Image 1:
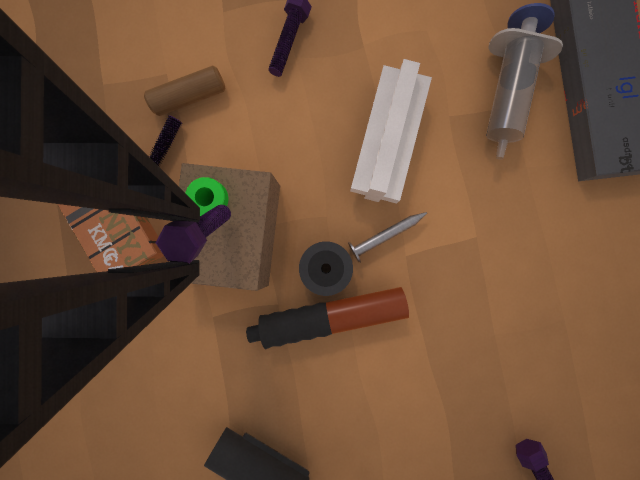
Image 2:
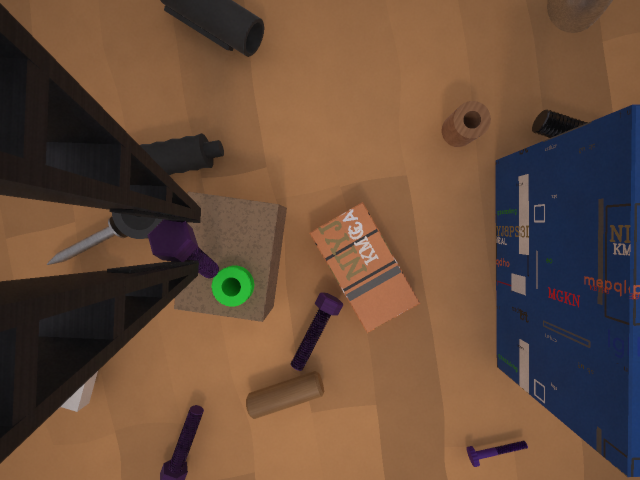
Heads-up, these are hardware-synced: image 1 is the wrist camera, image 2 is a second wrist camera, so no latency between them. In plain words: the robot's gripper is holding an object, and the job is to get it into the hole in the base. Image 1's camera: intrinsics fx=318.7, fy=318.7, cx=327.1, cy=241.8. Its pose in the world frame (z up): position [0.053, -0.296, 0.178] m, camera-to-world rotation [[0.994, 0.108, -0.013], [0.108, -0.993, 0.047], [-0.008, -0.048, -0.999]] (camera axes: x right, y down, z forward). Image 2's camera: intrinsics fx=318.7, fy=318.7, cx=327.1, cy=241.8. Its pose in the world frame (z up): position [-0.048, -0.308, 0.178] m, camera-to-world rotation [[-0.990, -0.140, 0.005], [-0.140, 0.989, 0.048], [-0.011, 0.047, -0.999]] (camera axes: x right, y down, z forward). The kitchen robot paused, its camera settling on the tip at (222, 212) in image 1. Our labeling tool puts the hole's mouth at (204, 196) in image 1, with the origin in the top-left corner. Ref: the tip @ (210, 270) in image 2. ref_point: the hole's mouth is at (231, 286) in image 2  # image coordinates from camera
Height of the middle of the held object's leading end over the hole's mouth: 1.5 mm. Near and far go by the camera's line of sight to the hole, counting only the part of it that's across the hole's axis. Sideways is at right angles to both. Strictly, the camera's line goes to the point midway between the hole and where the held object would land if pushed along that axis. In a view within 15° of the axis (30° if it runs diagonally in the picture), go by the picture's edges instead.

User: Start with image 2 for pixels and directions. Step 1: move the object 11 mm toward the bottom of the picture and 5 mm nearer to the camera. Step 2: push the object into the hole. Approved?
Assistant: Not yet. Swing the object's back end 18.8° toward the bottom of the picture and 12.0° further from the camera, pivoting on its tip. Then make that move, and guide it straight in.
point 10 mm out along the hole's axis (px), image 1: (195, 192)
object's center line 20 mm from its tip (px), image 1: (204, 225)
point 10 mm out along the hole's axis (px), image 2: (223, 291)
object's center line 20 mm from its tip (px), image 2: (194, 257)
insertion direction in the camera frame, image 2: [0.01, -0.05, 1.00]
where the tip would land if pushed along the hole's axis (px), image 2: (211, 269)
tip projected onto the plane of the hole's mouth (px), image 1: (223, 213)
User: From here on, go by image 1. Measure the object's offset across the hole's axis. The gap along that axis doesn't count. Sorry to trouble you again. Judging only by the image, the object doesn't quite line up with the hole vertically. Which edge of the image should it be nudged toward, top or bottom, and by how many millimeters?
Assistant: Top, 3 mm
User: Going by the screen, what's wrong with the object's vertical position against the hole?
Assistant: It's low
